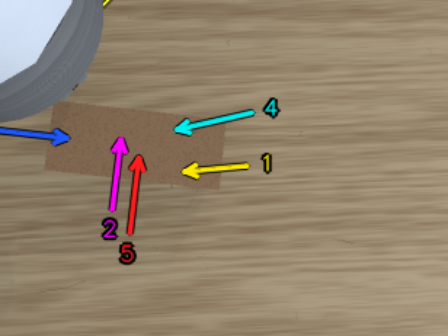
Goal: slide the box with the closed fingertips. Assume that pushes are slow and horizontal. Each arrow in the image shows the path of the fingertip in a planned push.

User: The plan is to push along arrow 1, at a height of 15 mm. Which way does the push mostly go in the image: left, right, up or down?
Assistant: left

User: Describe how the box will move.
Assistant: It slides, and turns clockwise by about 20° (seen from above).
